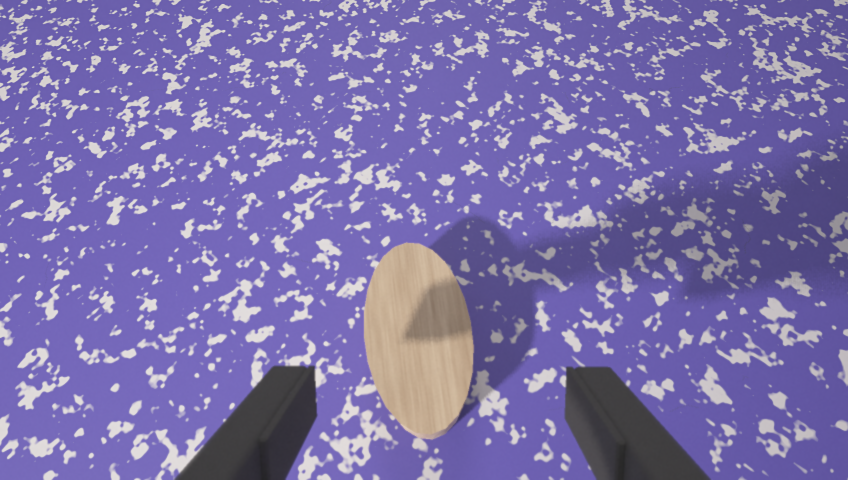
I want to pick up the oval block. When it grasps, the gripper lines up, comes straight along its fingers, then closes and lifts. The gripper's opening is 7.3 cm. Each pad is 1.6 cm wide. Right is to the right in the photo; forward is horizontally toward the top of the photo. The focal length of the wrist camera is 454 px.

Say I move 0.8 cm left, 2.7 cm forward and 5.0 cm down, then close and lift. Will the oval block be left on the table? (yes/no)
no

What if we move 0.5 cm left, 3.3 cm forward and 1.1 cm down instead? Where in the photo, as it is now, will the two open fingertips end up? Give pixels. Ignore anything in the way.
(319, 297) and (527, 297)

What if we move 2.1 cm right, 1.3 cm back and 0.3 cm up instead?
(384, 437) and (653, 440)
